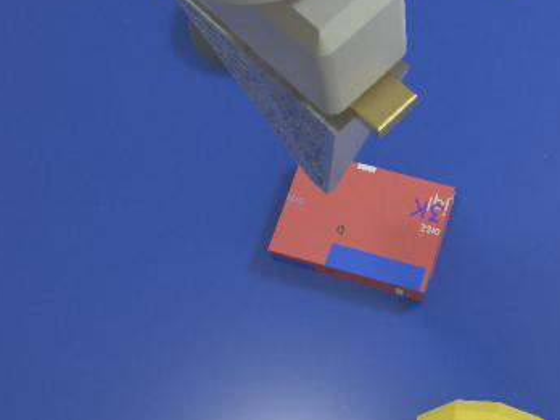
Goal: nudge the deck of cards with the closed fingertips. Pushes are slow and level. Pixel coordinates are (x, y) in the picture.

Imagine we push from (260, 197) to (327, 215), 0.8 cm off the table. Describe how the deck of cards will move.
It slides along with almost no turn.
